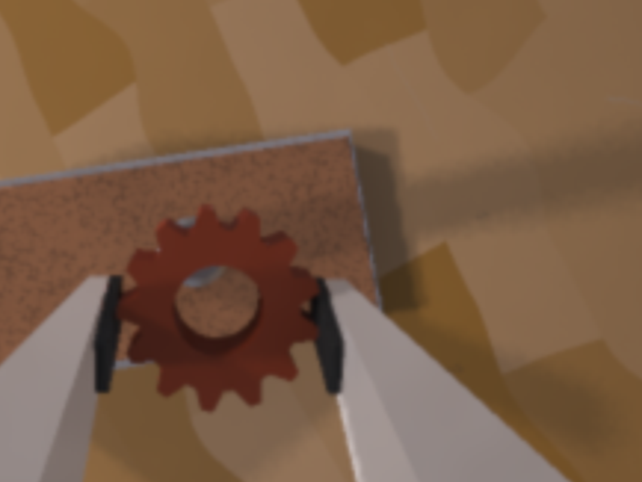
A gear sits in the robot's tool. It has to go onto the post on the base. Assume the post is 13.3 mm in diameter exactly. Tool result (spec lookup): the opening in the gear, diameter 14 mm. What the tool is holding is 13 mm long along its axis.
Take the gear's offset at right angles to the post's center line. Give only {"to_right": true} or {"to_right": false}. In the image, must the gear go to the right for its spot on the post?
{"to_right": false}
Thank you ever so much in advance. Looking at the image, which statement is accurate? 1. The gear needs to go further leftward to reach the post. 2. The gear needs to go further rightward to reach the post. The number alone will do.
1
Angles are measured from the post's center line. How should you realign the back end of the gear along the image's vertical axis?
Tilt it up
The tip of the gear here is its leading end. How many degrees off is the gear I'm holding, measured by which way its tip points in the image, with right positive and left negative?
4°
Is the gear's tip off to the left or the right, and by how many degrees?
The right, 4°
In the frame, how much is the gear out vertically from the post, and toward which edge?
7.8 mm, toward the bottom edge
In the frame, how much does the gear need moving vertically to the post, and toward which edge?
7.8 mm, toward the top edge
